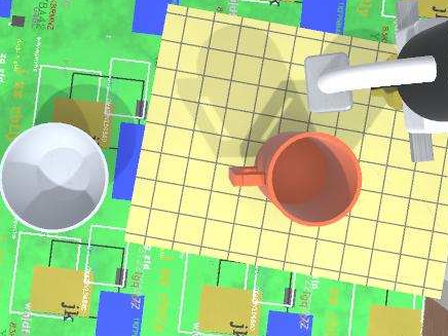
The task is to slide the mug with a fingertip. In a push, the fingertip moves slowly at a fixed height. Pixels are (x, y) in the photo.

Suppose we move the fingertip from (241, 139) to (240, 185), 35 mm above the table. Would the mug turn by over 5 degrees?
Yes.
